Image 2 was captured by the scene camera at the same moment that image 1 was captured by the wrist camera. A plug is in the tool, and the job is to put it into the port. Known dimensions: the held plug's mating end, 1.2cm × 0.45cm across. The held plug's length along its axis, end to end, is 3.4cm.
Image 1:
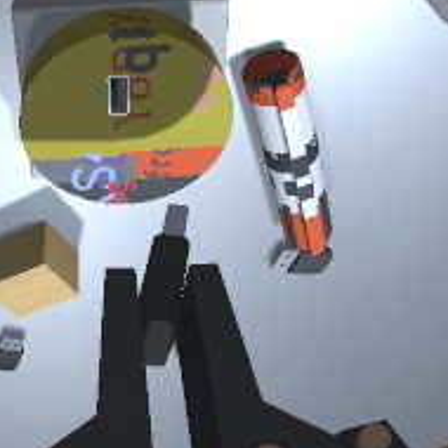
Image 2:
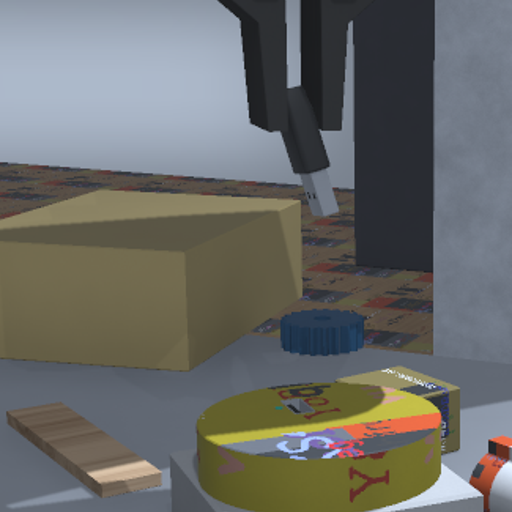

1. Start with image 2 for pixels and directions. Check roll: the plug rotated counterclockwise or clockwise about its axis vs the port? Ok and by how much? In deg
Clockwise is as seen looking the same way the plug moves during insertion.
3 degrees clockwise

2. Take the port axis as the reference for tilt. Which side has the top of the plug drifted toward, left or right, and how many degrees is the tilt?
Left, 17°

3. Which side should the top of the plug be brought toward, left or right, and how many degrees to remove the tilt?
Right, 17°

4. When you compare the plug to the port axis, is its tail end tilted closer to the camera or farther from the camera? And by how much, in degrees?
4 degrees farther

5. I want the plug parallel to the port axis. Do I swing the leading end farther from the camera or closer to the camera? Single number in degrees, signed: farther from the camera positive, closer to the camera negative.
4

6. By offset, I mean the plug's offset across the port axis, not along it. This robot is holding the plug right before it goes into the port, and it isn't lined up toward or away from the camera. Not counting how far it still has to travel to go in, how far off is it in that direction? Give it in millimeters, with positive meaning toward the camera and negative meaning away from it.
-2.9 mm

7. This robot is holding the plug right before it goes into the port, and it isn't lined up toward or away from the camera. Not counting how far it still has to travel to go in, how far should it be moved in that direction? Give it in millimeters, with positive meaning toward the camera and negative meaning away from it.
+2.9 mm
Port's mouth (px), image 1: (118, 95)
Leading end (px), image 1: (175, 226)
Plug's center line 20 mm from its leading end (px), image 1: (163, 288)
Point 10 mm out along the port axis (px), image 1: (121, 115)
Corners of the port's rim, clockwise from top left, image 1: (109, 77), (127, 76), (127, 112), (110, 113)
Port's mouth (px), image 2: (297, 406)
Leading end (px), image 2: (326, 213)
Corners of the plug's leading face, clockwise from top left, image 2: (312, 215), (327, 210), (339, 211), (324, 216)
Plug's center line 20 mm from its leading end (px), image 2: (303, 141)
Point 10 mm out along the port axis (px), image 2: (297, 370)
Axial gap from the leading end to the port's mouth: 52.7 mm
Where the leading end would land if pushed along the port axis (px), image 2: (328, 402)
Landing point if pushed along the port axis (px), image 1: (149, 93)
